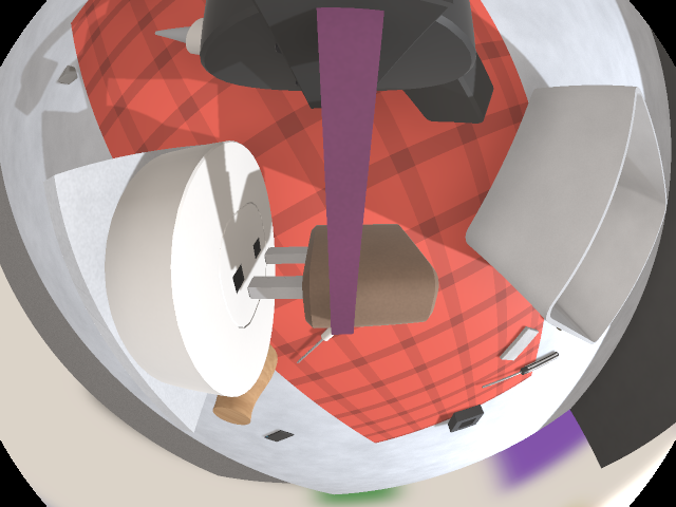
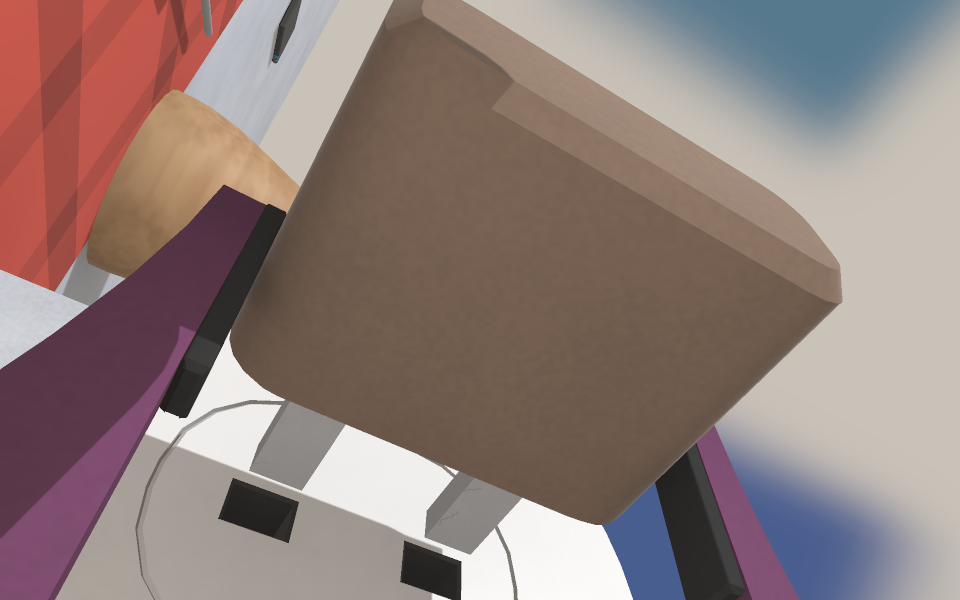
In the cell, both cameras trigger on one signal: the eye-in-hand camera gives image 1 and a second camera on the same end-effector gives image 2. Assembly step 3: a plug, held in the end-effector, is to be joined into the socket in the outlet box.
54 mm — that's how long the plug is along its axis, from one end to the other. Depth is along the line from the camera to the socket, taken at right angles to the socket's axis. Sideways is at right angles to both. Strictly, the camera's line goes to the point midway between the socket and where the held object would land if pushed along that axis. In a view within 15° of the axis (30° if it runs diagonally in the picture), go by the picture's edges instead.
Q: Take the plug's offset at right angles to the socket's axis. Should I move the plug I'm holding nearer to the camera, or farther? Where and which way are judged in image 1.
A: I should move it nearer.

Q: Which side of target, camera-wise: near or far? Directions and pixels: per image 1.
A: Far.

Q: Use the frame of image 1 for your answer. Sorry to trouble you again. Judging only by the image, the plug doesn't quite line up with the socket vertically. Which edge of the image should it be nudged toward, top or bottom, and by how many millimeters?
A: Top, 2.8 mm

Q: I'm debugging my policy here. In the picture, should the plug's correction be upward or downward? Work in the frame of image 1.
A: Upward

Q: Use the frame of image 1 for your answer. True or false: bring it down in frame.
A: False
